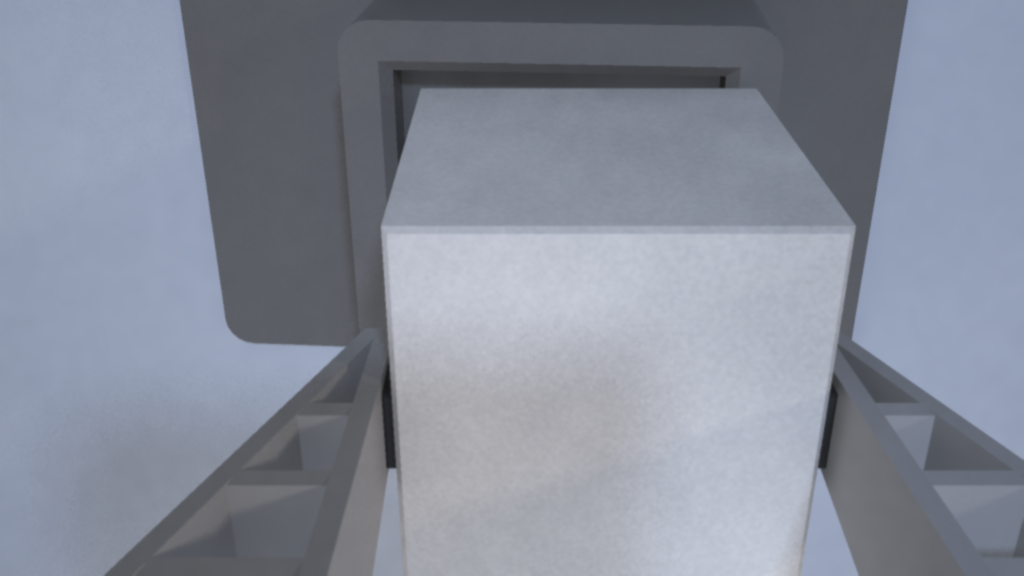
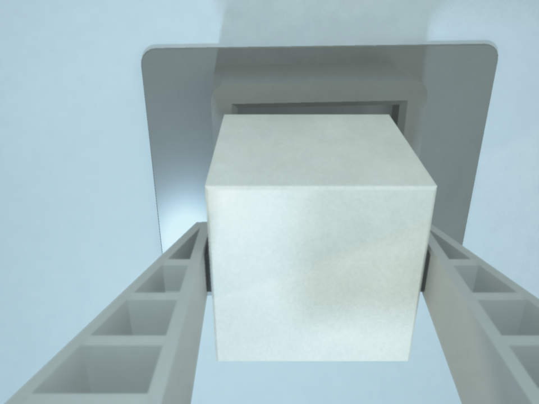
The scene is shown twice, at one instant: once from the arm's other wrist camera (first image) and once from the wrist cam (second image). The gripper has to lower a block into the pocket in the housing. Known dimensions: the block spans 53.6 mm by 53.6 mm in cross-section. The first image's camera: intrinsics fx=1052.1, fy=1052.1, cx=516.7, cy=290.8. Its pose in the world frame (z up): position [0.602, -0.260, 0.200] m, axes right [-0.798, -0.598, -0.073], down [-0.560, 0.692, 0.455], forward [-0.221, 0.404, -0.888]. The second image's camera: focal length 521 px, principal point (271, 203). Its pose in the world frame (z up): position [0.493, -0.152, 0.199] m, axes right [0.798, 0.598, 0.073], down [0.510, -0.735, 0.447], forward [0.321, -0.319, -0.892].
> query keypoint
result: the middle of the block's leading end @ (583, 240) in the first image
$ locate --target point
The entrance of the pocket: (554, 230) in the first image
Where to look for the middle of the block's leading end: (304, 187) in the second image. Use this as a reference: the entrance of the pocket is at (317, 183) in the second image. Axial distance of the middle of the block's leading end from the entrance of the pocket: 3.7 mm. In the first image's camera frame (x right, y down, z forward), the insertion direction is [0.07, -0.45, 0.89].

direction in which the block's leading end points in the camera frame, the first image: [0.00, -0.45, 0.89]
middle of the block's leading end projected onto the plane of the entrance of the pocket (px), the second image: (302, 183)
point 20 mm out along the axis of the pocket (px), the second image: (326, 208)
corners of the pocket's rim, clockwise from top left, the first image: (390, 72), (727, 79), (700, 370), (406, 359)
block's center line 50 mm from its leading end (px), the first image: (605, 397)
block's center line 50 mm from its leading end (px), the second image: (314, 268)
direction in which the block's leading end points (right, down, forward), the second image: [0.00, -0.45, 0.89]
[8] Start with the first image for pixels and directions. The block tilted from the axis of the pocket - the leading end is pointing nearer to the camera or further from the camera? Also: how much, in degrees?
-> 0°
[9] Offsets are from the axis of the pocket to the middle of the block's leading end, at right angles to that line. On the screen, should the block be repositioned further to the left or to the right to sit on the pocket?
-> It should be repositioned further to the left.
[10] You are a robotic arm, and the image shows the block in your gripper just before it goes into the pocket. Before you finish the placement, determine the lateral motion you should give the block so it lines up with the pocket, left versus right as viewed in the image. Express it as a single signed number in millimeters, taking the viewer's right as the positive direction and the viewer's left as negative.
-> -5.2 mm
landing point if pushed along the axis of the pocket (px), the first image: (584, 231)
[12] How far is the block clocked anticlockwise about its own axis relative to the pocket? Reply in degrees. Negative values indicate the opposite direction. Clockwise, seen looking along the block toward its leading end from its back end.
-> 0
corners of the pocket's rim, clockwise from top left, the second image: (237, 109), (401, 106), (385, 246), (242, 251)
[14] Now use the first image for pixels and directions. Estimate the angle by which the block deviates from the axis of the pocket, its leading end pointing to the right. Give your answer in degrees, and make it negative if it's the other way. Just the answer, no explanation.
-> -4
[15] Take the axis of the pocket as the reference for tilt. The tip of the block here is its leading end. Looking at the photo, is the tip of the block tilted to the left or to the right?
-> To the left.
